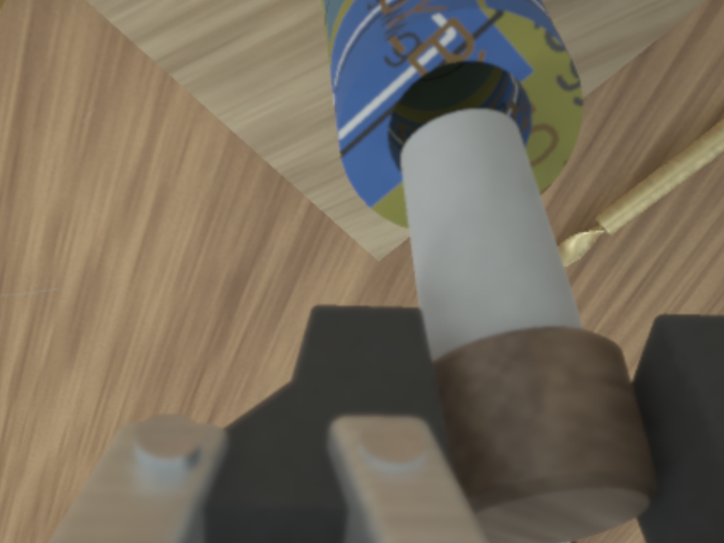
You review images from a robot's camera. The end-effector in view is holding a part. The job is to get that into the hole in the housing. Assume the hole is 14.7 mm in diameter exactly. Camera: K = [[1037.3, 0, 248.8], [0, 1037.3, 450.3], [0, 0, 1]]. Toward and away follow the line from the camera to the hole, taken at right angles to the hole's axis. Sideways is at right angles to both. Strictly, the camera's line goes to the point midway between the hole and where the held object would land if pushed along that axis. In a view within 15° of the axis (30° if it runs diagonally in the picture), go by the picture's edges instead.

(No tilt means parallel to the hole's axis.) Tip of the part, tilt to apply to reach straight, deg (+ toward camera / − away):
-25°

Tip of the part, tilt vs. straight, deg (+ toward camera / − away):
25°

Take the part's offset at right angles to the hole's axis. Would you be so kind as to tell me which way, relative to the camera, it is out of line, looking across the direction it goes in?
Toward the camera

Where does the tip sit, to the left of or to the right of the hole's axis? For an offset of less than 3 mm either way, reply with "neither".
neither

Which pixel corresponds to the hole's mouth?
(459, 130)

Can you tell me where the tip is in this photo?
(459, 148)

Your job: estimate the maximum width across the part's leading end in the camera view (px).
121 px

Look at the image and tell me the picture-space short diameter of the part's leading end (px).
69 px

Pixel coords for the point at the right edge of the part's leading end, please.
(518, 130)

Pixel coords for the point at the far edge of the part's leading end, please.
(470, 179)

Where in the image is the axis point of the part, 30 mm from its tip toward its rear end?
(522, 430)

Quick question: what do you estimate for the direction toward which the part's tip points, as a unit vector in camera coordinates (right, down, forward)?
[-0.11, -0.93, 0.36]

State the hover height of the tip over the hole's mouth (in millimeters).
6.0 mm

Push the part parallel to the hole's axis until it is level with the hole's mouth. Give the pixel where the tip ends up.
(451, 119)
